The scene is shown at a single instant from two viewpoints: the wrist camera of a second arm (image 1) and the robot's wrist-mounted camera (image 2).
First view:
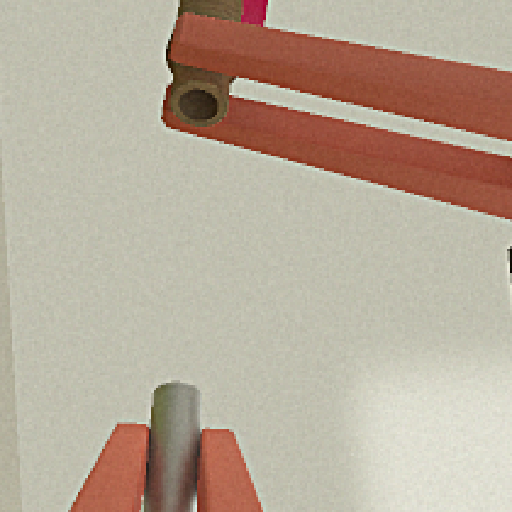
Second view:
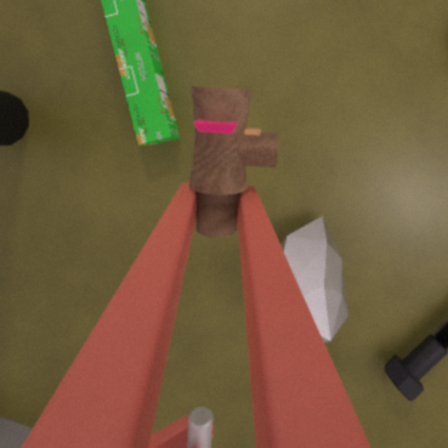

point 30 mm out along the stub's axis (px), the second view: [205, 340]
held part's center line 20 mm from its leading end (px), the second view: [219, 168]
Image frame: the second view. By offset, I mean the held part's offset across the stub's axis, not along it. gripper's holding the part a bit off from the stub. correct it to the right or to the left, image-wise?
to the left
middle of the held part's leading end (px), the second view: [216, 229]
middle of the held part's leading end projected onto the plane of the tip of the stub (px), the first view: [178, 394]
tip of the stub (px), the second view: [200, 415]
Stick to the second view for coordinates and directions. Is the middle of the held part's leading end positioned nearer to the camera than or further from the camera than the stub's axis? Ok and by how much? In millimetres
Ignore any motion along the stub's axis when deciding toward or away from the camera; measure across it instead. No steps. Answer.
0 mm
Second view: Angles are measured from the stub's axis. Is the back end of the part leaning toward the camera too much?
Yes
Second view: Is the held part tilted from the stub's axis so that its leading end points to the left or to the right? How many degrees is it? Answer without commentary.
1 degree right
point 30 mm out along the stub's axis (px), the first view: [188, 248]
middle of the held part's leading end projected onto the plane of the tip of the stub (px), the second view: [205, 416]
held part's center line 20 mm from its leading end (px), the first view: [206, 42]
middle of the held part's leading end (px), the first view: [198, 105]
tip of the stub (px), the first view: [178, 390]
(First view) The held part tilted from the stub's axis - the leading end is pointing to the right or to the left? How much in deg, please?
2 degrees left
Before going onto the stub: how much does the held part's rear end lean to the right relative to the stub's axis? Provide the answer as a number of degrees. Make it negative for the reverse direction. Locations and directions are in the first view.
2
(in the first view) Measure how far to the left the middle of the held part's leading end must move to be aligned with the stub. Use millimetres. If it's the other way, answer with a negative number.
0
